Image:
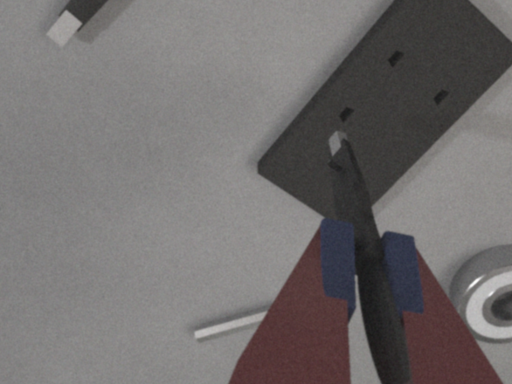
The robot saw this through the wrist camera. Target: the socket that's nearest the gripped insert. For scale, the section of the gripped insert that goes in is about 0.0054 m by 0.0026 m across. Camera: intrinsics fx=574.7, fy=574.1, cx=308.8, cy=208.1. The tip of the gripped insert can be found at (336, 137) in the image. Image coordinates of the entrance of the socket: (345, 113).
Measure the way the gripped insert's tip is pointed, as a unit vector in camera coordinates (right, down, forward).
[-0.07, -0.56, 0.83]

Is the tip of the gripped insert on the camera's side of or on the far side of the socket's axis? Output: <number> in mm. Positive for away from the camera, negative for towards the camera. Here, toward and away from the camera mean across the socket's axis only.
-3.9

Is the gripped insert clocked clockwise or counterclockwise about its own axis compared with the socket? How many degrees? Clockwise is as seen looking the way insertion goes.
counterclockwise, 0.7 degrees

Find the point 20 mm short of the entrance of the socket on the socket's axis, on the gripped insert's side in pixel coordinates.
(354, 140)

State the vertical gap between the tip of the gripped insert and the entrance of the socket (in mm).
22.5 mm

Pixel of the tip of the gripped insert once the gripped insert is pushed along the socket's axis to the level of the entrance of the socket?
(328, 107)

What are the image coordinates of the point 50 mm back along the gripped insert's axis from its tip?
(361, 242)

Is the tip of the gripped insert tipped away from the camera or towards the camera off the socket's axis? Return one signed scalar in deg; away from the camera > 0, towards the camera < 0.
-1.9

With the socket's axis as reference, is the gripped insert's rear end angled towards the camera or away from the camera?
away
